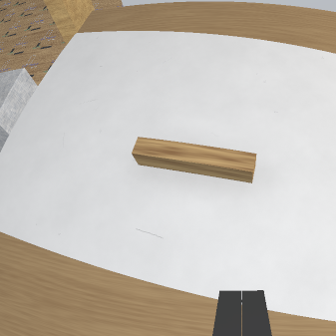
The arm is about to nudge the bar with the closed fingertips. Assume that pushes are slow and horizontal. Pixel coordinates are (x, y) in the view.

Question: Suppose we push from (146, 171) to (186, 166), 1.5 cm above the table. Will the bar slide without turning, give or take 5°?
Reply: Yes.
